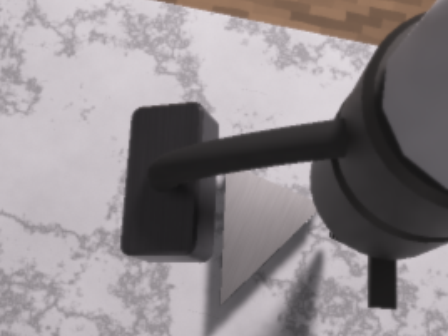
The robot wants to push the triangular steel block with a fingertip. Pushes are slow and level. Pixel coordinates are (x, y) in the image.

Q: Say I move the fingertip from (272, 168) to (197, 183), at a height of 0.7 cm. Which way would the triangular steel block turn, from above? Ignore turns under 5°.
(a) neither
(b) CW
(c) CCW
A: c

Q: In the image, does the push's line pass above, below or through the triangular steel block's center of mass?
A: Above it

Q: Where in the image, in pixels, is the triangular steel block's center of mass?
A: (255, 226)

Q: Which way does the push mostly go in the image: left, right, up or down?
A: left
